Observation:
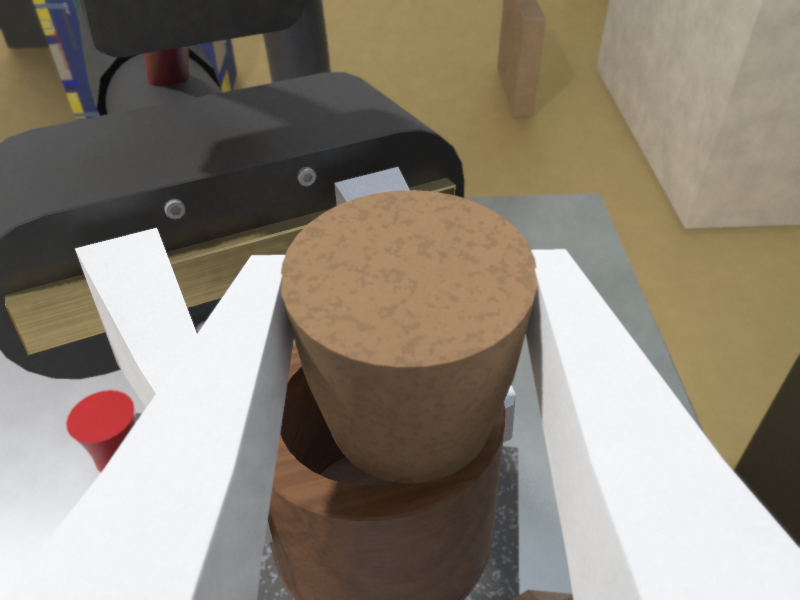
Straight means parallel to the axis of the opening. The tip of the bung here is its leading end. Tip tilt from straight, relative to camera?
6° away from the camera.
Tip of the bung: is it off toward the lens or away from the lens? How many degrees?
Away from the lens, 6°
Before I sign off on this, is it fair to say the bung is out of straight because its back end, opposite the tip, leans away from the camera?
No
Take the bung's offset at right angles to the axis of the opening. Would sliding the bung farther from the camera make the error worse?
No
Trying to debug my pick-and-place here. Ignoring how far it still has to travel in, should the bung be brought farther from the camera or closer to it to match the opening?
Farther
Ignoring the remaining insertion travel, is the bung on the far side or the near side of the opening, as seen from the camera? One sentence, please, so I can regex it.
It is on the near side.
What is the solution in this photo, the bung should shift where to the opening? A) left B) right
A
